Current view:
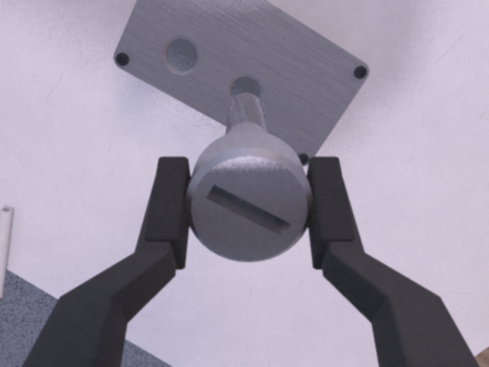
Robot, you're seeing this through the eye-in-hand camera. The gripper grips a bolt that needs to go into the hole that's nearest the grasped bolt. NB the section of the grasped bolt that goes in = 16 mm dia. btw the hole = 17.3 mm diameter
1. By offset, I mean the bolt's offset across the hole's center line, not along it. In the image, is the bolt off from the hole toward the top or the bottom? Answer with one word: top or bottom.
top
